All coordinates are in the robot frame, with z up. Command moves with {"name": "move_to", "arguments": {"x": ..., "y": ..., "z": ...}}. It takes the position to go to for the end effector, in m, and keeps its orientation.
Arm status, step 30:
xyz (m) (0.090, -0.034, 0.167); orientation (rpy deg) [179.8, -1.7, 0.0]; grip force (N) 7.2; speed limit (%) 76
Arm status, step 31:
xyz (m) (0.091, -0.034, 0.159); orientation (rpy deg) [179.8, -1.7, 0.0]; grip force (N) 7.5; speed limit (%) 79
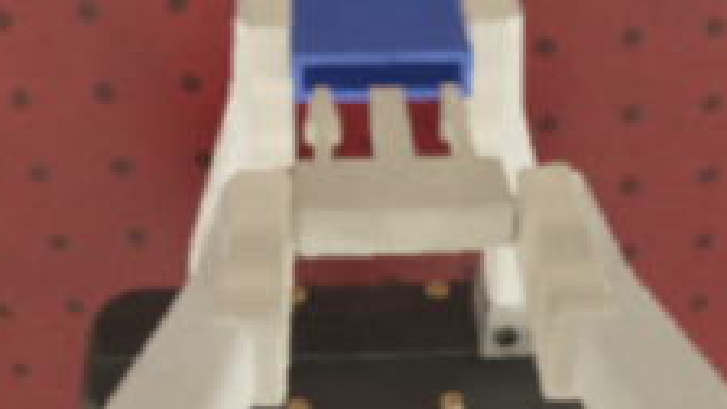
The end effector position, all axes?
(0.091, -0.034, 0.159)

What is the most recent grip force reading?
7.5 N

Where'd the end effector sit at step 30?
(0.090, -0.034, 0.167)
